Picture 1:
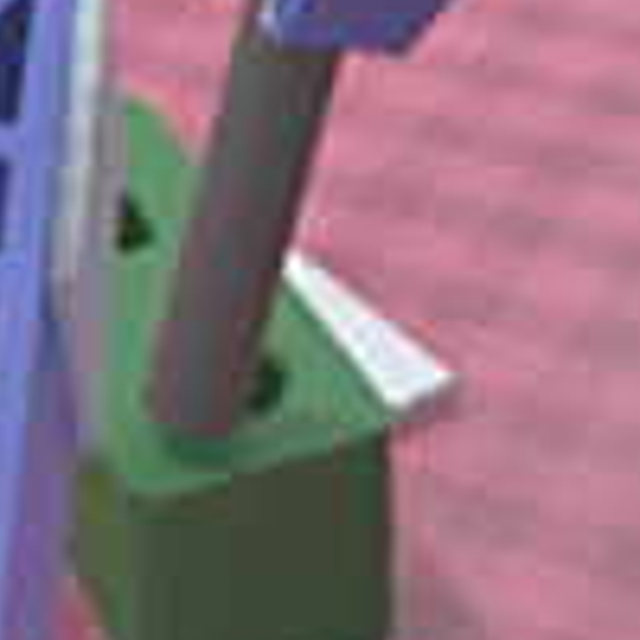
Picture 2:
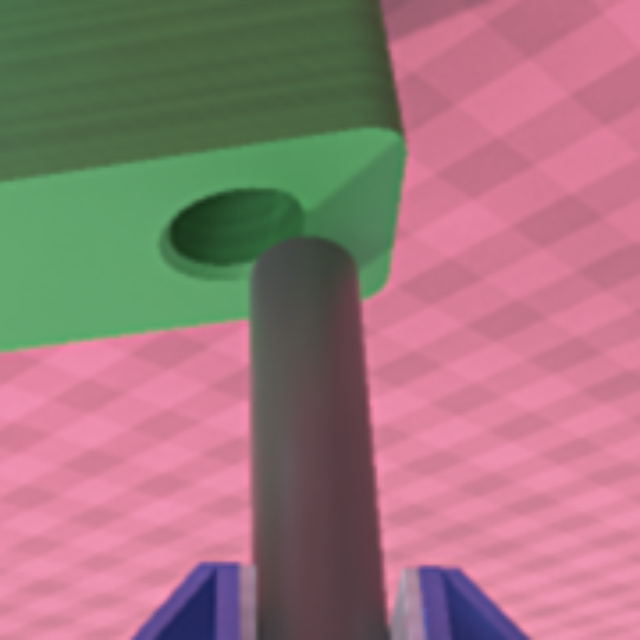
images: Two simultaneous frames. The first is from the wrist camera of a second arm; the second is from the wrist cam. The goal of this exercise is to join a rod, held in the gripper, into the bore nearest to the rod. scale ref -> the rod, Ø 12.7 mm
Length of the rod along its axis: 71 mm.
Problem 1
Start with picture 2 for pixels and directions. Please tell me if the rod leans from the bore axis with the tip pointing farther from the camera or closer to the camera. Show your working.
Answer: If it were straight, the rod would be seen about 59° from end-on
It's seen about 38° from end-on
Its tail end leans 59 - 38 = 21° closer to the camera, so its tip points farther from the camera
Answer: Farther
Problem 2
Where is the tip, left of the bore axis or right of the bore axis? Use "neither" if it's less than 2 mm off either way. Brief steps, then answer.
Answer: Tip at (303, 282), bore at (237, 236)
Gap along the axis ≈ 2.5 mm
Pushed straight in, it lands at (301, 263)
Its miss has a component of 58.9 px right
Scale that way ≈ 8.89 px/mm
Offset = 58.9 / 8.89 = 6.6 mm
Answer: Right
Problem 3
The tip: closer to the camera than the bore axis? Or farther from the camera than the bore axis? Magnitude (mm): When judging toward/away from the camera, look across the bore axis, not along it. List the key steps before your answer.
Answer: Picture 2: tip at (303, 282), bore at (237, 236)
Picture 1: tip at (191, 409), bore at (224, 376)
Let g be the gap along the axis, d the offset away from picture 2's camera, and s the offset to the right in picture 2
s ≈ 6.6 mm
In picture 2 it looks 6.2 mm out along the axis: 0.84 g + 0.55 d - 0.01 s = 6.2
In picture 1 it looks -4.2 mm across the axis (right is positive): -0.9 d + 0.43 s = -4.2
Solving: g = 2.3 mm, d = 7.8 mm
Answer: Farther, 7.8 mm
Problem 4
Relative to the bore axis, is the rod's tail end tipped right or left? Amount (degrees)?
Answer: Left, 4°
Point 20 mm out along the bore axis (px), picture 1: (217, 241)
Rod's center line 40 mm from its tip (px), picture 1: (274, 97)
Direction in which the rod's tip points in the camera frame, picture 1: [-0.23, 0.93, 0.29]
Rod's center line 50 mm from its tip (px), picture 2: (319, 623)
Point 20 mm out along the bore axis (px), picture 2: (258, 396)
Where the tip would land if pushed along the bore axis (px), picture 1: (192, 426)
